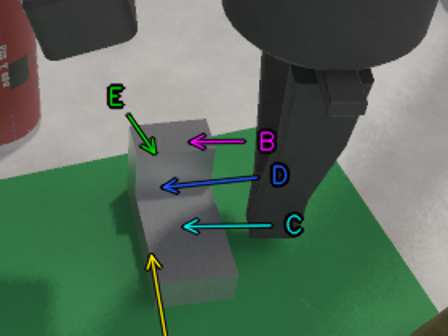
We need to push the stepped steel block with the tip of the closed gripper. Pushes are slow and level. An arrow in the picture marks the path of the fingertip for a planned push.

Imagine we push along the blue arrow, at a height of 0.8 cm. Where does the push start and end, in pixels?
From (257, 177) to (163, 187)

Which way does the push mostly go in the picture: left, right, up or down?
left

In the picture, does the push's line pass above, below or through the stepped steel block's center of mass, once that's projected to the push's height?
Above it

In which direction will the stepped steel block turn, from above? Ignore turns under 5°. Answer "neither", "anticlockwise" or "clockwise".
anticlockwise
